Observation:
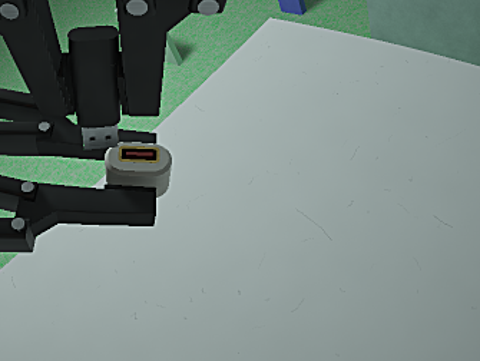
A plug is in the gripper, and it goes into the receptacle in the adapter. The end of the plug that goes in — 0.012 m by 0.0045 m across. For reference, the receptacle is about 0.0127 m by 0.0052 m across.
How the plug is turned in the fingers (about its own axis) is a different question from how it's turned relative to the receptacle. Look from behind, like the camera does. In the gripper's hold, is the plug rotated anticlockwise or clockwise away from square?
It's rotated anticlockwise by 11 degrees.
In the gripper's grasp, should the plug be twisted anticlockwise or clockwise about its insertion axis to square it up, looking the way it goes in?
Clockwise
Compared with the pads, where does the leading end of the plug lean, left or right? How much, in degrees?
left, 3°
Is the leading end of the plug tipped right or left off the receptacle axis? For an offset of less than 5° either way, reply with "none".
none
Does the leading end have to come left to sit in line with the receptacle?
no
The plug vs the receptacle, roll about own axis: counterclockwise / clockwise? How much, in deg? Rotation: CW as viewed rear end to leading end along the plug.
counterclockwise, 11°
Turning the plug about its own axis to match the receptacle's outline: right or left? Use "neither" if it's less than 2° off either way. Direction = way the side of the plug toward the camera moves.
left
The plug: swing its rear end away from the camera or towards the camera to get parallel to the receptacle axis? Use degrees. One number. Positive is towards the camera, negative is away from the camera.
0
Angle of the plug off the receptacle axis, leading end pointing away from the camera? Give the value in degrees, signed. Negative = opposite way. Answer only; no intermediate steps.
0
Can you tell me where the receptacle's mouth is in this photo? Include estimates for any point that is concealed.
(139, 154)
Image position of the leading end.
(100, 144)
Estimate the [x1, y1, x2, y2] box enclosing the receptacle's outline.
[121, 148, 156, 160]
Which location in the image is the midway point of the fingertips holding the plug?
(100, 103)
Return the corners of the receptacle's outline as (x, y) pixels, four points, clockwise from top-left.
(122, 148), (156, 149), (156, 160), (121, 159)
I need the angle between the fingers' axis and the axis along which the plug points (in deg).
11°
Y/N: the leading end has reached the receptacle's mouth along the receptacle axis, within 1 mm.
no
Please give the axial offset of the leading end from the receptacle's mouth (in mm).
6.3 mm
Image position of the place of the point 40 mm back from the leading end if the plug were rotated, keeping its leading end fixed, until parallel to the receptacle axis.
(93, 50)
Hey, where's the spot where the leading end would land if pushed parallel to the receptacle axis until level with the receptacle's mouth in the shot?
(101, 155)
